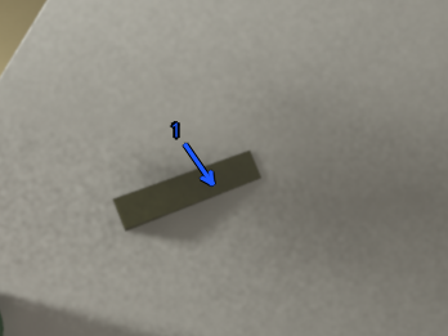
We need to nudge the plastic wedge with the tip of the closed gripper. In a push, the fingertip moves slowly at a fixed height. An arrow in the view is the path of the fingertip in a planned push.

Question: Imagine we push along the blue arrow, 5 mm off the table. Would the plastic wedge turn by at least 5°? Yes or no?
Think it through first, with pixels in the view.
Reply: The push goes from (185, 145) to (212, 183).
In the view, it goes mostly down.
The center of mass is at (170, 196).
The push's line passes right of the center of mass.
Pushing down, right of the center of mass, turns it clockwise.
Answer: Yes
